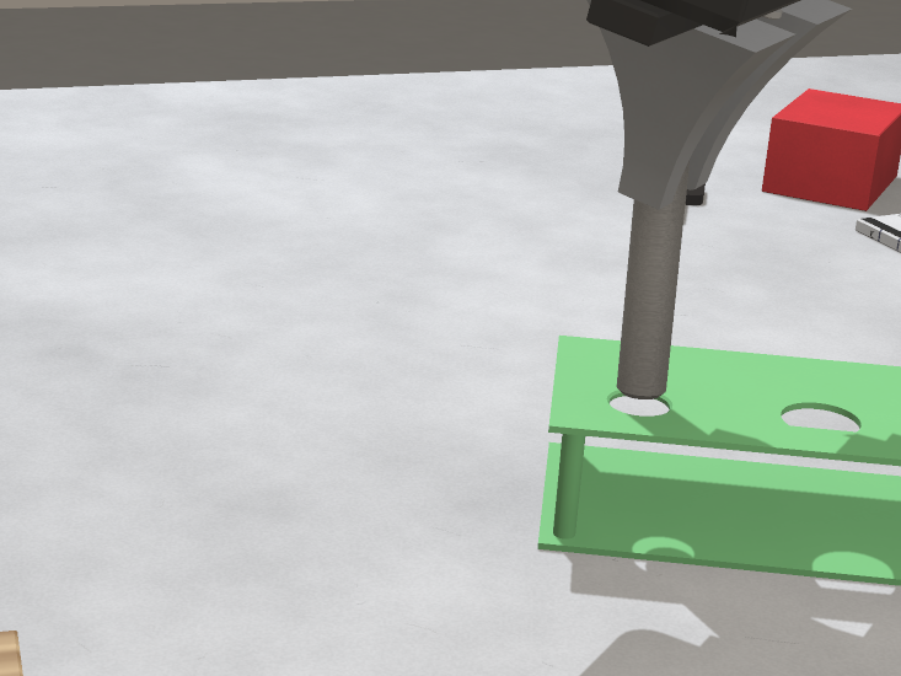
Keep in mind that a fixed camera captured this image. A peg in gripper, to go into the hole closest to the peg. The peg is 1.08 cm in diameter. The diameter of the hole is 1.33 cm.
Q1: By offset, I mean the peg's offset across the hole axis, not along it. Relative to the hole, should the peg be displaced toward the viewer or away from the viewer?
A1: Away from the viewer

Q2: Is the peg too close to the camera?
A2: Yes.

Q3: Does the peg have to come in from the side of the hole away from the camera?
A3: No

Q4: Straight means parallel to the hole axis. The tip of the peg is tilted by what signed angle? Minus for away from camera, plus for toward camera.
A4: +6°
